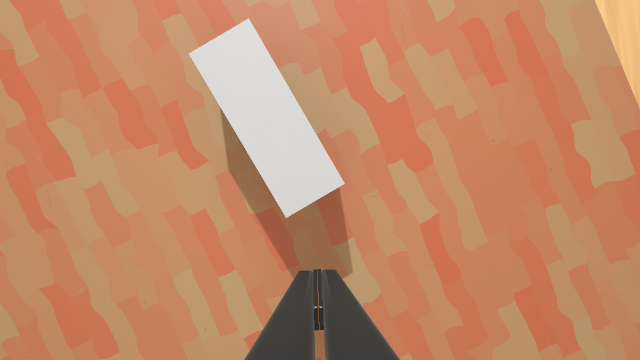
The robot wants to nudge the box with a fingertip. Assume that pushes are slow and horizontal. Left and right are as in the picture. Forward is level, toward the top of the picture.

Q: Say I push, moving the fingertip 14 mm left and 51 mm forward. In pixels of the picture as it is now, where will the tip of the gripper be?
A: [286, 164]

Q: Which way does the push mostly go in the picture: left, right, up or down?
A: up

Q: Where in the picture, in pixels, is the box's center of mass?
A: [273, 125]

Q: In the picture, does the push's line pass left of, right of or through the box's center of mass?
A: Through it

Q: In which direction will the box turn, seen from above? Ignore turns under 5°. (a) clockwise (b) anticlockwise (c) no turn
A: c

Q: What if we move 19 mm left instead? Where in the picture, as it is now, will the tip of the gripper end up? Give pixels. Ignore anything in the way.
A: [274, 279]
